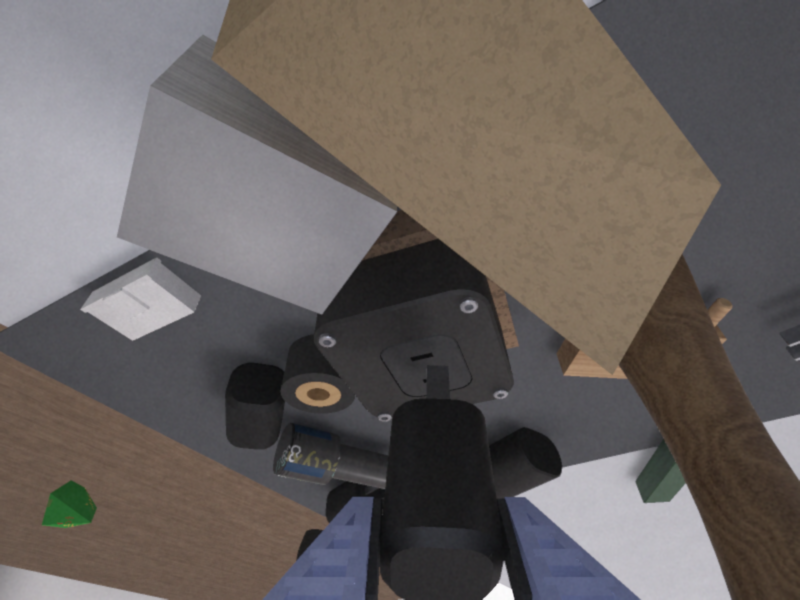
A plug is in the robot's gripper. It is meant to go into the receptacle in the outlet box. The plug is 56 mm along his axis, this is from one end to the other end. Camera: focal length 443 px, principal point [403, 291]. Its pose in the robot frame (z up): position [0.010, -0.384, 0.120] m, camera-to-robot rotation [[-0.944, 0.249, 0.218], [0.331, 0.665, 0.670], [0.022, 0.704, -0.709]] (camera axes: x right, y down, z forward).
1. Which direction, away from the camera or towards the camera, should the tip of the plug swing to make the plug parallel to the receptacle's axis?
towards

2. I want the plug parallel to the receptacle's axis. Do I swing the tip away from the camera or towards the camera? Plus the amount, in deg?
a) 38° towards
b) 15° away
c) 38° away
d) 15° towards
d

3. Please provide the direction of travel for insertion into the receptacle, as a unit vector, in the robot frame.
[0.00, 0.00, -1.00]

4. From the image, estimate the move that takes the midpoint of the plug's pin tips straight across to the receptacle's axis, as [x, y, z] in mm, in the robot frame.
[2.7, 1.2, 0.0]

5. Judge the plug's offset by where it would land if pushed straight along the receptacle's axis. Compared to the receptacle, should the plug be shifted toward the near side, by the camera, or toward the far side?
Toward the far side, 2 mm.

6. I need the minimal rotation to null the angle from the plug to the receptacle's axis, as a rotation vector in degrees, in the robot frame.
[-16, 1, 0]

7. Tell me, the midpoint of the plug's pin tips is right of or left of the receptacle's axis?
right

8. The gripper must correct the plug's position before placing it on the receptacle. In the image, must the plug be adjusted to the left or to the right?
To the left

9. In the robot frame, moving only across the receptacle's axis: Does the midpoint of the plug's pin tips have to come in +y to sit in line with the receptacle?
yes

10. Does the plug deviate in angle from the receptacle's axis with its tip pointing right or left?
right

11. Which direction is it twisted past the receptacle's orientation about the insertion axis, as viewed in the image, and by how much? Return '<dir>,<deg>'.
clockwise,19

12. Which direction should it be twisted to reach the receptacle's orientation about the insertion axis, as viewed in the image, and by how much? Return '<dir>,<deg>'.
counterclockwise,19

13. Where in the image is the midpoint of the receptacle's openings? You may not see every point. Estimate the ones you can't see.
[427, 368]

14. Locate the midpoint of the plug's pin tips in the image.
[436, 383]

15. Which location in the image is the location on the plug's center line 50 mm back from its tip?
[440, 548]

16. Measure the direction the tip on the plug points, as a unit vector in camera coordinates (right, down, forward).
[0.05, -0.50, 0.87]

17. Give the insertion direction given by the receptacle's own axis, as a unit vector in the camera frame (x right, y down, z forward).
[-0.02, -0.70, 0.71]

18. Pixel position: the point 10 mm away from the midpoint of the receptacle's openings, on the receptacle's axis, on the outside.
[429, 396]

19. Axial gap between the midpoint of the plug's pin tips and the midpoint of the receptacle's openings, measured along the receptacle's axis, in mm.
7 mm

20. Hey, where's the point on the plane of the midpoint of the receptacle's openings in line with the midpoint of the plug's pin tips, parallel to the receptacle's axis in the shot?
[435, 364]

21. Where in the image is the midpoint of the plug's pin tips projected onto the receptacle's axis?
[429, 386]

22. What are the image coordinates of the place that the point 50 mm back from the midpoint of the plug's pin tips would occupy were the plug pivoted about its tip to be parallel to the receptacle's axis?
[453, 574]
